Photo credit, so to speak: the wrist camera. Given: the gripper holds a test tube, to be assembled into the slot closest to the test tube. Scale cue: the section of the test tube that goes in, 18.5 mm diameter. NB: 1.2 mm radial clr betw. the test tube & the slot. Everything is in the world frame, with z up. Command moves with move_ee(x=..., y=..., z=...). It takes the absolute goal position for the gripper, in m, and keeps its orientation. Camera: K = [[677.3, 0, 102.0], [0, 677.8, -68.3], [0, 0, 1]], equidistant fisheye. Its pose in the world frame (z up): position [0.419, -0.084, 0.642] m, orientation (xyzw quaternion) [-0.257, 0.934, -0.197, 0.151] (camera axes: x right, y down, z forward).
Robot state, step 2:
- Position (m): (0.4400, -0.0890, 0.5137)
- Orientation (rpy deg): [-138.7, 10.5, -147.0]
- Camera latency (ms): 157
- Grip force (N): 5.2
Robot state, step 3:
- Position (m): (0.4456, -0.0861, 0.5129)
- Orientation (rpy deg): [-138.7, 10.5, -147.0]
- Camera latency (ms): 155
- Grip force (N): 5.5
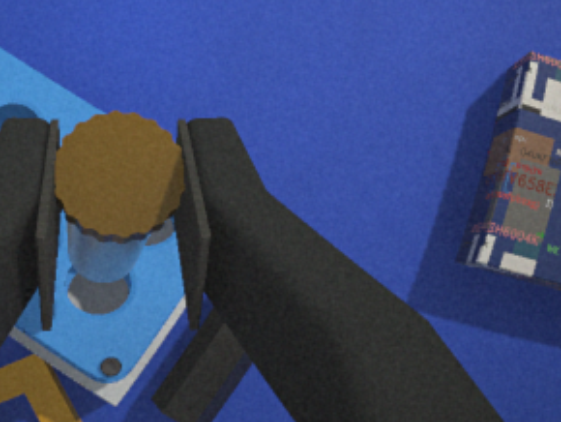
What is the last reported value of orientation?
[-138.7, 10.5, -147.0]
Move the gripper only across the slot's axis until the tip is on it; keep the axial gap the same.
move_ee(x=0.4469, y=-0.0855, z=0.5131)
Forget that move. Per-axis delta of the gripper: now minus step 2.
(0.0056, 0.0029, -0.0008)
